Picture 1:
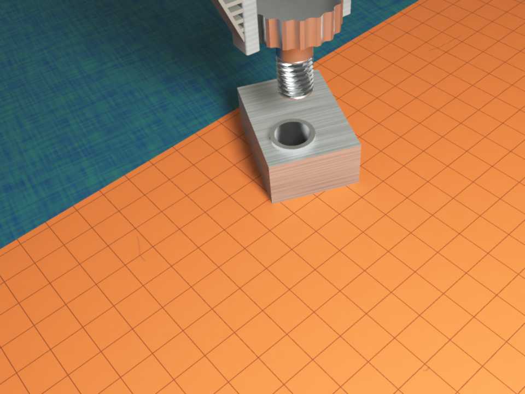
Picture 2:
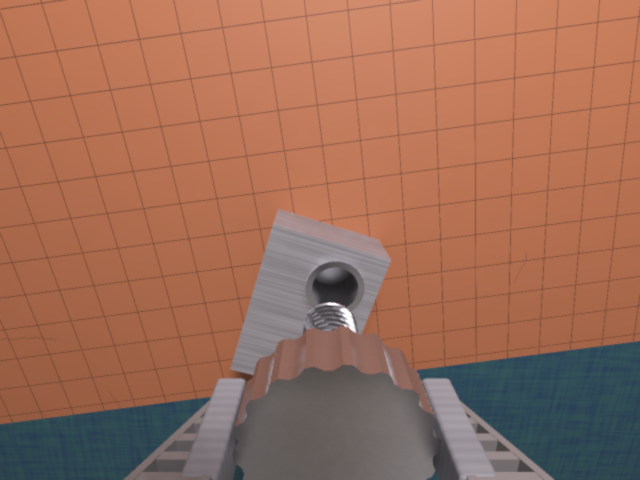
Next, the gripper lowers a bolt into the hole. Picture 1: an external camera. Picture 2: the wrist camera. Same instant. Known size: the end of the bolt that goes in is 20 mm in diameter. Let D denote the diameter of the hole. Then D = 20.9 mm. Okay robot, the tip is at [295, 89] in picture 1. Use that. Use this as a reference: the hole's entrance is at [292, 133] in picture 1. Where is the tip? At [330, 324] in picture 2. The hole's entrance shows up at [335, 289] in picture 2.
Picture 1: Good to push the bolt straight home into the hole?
Not yet. Move the bolt 2.7 mm left and 3.0 mm closer to the camera. Then push it straight in.
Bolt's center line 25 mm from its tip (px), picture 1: [294, 50]
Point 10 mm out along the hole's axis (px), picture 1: [291, 120]
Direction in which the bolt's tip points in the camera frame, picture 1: [0.06, 0.69, 0.72]
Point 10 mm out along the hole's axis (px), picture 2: [336, 299]
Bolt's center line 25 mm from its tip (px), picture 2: [332, 368]
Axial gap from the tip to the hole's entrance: 29.2 mm
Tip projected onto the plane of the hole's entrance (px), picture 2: [326, 291]
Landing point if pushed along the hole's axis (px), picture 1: [296, 129]
